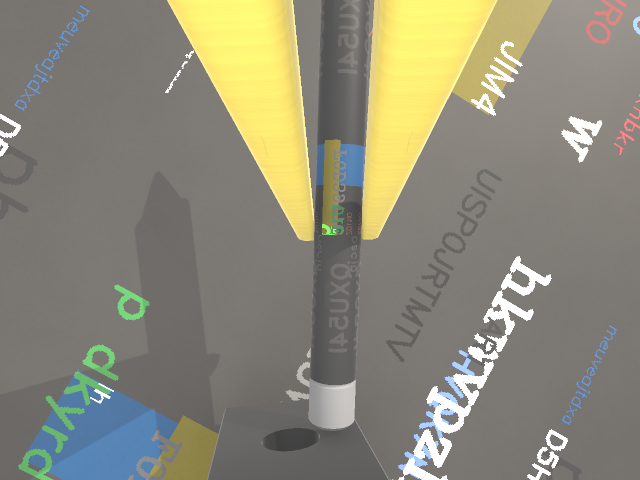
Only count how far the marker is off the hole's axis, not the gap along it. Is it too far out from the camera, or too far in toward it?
Too far out from the camera, 2 mm.

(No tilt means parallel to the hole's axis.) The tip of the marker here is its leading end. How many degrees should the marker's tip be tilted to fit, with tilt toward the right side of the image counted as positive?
6°

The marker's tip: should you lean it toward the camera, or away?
toward

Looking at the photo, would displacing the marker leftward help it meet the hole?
Yes

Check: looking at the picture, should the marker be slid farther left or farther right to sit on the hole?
Farther left
